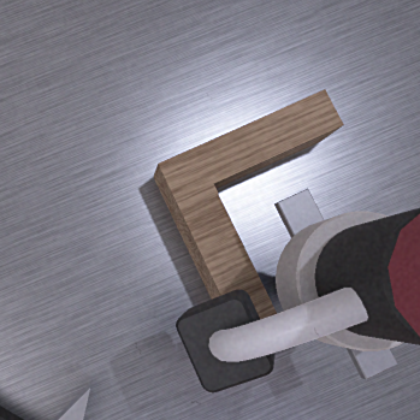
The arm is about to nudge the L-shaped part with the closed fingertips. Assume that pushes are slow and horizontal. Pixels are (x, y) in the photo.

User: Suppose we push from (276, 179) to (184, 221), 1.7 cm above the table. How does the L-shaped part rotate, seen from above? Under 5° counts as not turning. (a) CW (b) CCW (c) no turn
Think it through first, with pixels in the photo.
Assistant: In the photo, it goes mostly left.
The center of mass is at (234, 199).
The push's line passes through the center of mass.
Pushing left, through the center of mass, slides it with almost no turn.
Answer: c
